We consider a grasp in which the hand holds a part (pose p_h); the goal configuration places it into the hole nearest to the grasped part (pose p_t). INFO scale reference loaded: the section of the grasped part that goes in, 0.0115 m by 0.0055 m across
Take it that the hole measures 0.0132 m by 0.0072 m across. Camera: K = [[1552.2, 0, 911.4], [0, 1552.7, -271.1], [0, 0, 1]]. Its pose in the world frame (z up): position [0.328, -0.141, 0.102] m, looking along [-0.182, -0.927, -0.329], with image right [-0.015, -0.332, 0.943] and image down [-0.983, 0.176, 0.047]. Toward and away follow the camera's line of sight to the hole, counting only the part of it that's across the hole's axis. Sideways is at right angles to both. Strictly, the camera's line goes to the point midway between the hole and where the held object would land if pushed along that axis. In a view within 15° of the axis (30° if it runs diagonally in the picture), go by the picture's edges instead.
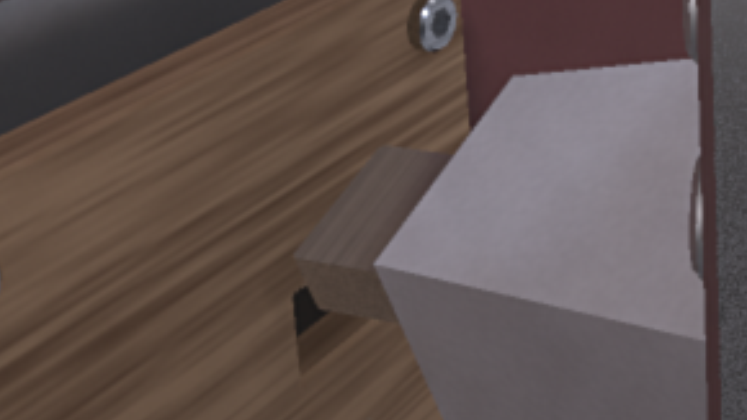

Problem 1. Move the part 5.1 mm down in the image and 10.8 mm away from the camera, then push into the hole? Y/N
No. Twist the part 20.1° clockwise, as seen from its tail end. Then make that move, and guide it straight in.

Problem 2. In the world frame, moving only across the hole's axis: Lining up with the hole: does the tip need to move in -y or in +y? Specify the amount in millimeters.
6.0 mm -y

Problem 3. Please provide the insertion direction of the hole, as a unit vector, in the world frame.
[0.00, 0.00, -1.00]

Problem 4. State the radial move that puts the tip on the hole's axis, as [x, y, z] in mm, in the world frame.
[-10.4, -6.0, 0.0]

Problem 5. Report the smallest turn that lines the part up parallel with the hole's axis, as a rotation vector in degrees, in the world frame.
[0, -1, 0]

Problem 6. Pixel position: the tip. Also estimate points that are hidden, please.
(347, 223)

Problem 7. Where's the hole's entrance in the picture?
(356, 295)

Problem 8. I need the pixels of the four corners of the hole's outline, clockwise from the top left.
(297, 296), (403, 218), (409, 294), (305, 378)

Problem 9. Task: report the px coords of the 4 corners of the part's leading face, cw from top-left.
(378, 148), (398, 195), (315, 303), (292, 255)

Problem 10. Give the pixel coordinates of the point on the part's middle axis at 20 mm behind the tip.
(571, 260)

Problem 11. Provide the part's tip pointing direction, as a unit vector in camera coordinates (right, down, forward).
[-0.94, -0.03, 0.33]

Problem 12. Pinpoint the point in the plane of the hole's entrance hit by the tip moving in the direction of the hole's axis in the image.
(295, 214)

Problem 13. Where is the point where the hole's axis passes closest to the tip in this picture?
(406, 305)

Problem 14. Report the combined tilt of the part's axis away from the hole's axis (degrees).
1.0
